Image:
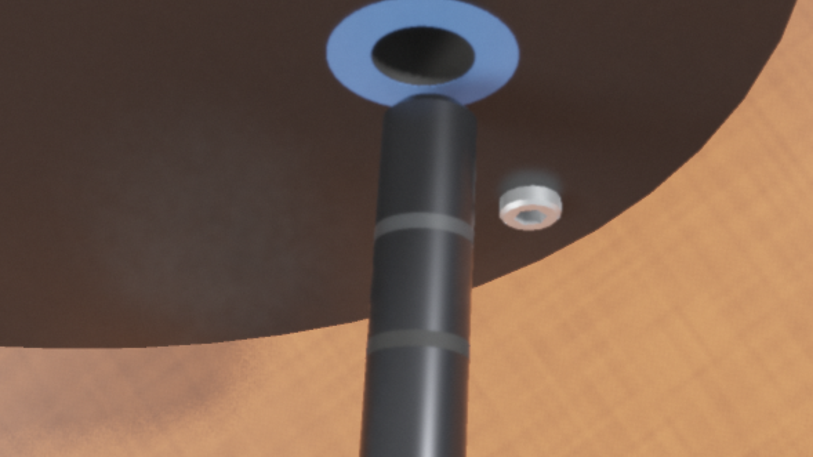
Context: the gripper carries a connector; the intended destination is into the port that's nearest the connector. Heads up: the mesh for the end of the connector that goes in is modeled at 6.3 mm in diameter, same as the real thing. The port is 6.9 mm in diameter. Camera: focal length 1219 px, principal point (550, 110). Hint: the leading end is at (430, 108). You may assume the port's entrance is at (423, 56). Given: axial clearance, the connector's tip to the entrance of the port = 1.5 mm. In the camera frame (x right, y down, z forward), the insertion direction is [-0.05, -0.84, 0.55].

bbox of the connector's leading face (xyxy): [398, 93, 463, 123]
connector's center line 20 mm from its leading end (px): (415, 401)
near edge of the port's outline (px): (423, 25)
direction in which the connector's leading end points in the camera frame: [0.00, -0.89, 0.46]
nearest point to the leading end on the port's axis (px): (423, 75)
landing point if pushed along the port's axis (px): (431, 90)
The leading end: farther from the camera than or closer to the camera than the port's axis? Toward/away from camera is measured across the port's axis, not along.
farther
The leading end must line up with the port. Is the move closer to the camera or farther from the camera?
closer
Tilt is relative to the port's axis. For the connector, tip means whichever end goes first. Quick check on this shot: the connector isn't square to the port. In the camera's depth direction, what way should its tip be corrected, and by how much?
Away from the camera, 6°
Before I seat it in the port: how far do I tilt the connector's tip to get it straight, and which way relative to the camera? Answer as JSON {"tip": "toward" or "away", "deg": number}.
{"tip": "away", "deg": 6}
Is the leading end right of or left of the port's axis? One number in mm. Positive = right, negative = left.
0.5
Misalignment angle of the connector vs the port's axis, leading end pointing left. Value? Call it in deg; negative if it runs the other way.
-2
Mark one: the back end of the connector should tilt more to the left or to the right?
right
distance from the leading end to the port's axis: 3.9 mm
